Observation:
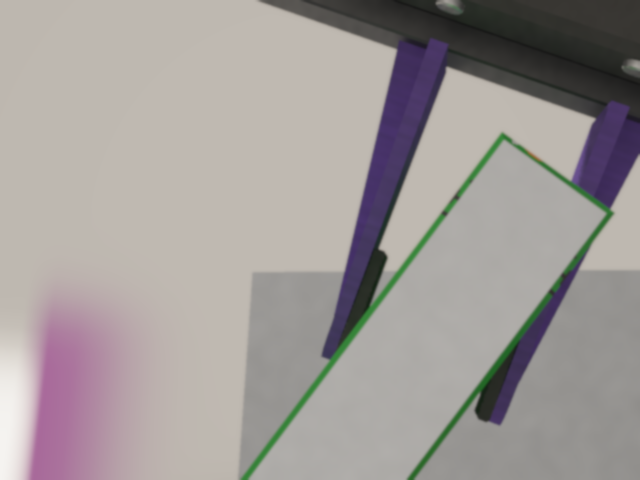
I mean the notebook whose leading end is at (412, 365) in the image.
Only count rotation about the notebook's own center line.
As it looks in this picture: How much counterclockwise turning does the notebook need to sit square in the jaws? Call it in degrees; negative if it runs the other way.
16.4
